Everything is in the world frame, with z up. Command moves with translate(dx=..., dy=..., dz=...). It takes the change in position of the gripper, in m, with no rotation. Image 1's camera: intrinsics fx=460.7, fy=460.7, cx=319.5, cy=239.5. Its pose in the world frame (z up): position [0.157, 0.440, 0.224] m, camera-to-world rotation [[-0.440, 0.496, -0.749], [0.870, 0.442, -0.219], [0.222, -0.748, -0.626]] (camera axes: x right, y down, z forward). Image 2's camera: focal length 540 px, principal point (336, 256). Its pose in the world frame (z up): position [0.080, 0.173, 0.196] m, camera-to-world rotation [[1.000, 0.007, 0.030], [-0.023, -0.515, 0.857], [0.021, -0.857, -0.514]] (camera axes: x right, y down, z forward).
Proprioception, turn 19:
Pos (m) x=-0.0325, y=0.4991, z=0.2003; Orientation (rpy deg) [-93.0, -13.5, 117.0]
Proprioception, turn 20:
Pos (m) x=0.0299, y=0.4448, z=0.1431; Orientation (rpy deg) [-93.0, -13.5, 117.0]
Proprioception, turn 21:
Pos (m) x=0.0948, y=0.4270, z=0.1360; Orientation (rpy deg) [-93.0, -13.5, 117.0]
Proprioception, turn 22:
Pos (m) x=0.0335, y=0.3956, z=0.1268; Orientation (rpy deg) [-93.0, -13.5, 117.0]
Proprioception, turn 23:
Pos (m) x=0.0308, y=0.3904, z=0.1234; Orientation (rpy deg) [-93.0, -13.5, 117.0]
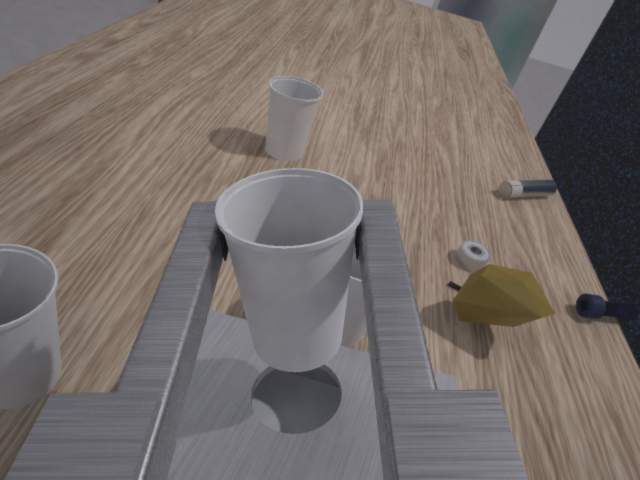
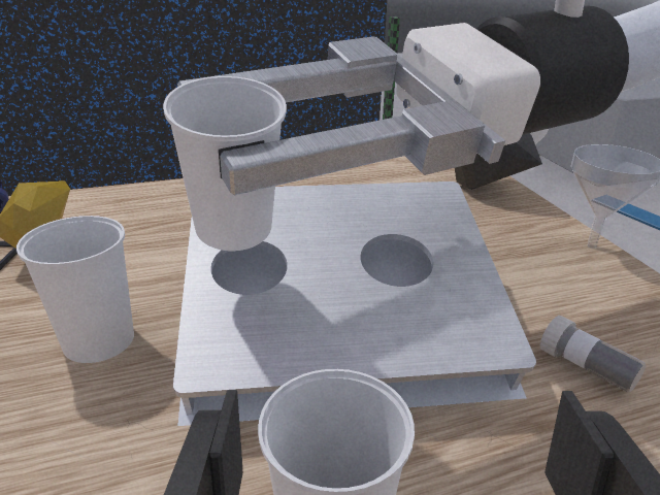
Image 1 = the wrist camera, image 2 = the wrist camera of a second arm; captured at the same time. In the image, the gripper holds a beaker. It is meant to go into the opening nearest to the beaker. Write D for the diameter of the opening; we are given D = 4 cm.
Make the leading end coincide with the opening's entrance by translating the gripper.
translate(dx=0.0048, dy=0.0086, dz=-0.0290)
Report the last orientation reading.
[-93.0, -13.5, 117.0]
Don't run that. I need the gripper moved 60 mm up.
translate(dx=0.0000, dy=0.0000, dz=0.0600)
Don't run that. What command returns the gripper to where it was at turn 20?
translate(dx=-0.0009, dy=0.0544, dz=0.0197)
